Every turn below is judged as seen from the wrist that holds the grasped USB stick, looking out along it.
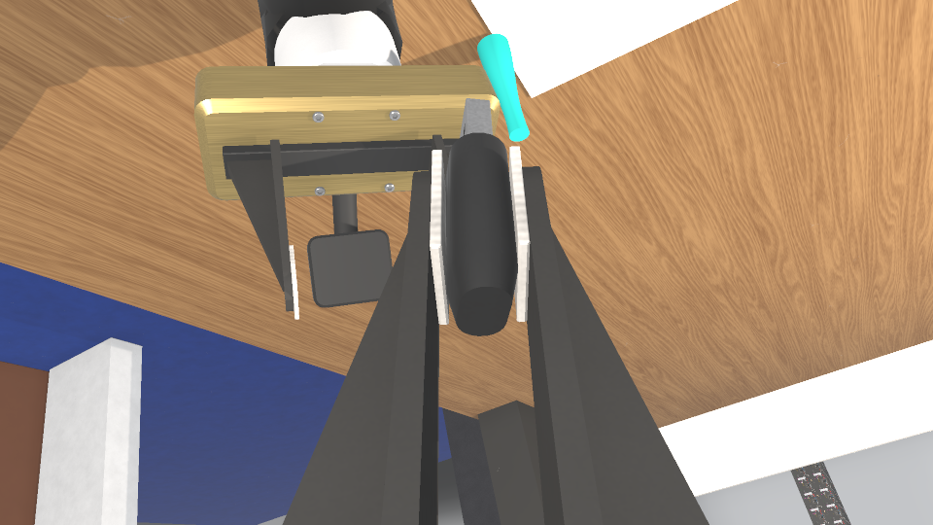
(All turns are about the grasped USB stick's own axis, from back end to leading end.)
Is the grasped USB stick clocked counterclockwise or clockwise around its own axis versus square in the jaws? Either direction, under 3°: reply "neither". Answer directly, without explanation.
clockwise
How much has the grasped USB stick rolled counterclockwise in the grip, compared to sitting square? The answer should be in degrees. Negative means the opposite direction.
-10
